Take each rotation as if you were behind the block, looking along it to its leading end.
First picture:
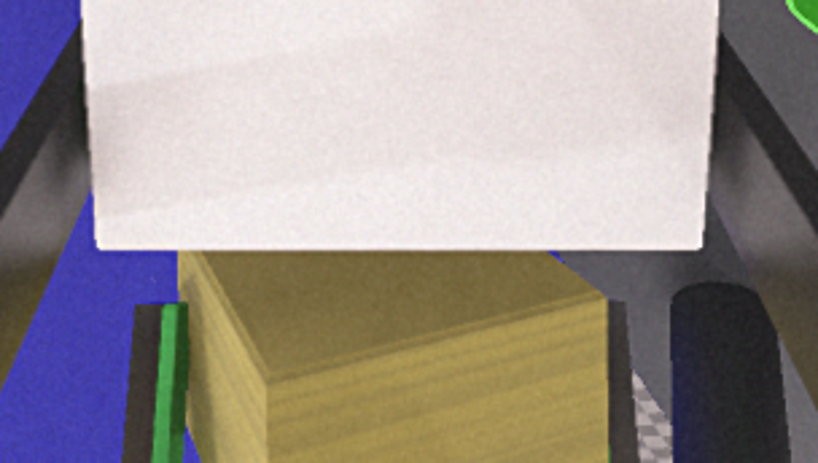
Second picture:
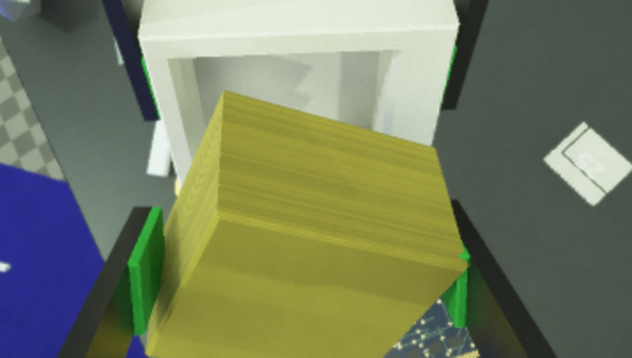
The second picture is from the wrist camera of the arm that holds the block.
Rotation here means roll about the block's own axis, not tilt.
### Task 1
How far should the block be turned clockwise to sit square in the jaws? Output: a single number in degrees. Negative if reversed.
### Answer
-22
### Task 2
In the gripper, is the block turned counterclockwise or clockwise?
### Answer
clockwise
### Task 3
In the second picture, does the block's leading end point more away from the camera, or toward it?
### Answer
away
